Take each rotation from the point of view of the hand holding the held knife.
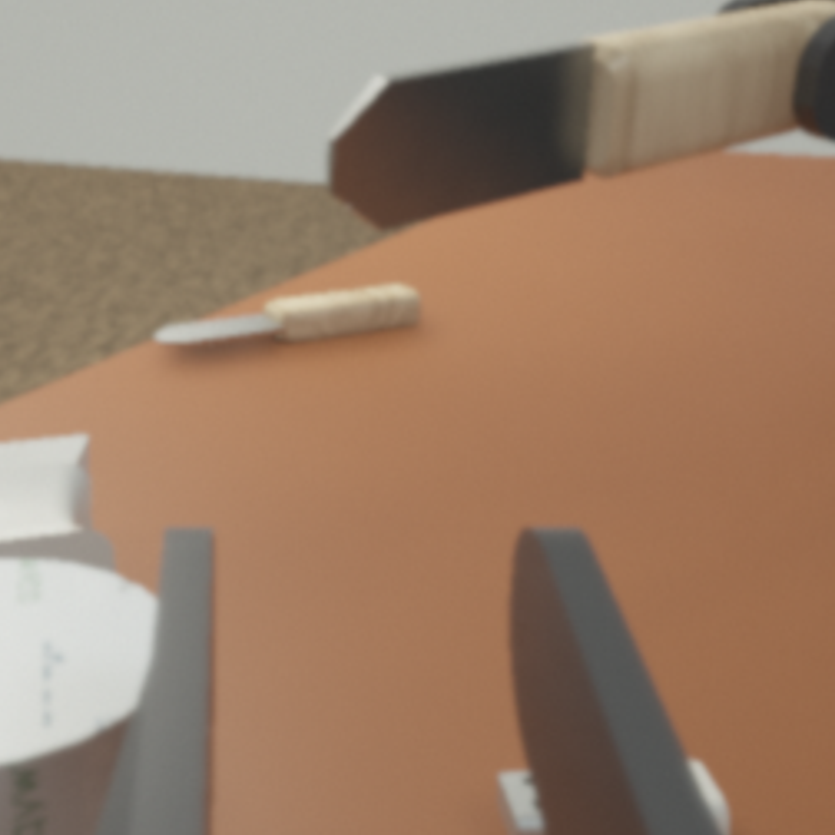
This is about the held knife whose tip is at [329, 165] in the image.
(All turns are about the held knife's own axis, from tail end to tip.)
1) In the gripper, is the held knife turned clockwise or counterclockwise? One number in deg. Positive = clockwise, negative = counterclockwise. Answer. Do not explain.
0
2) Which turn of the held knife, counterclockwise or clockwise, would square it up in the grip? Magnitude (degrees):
0°
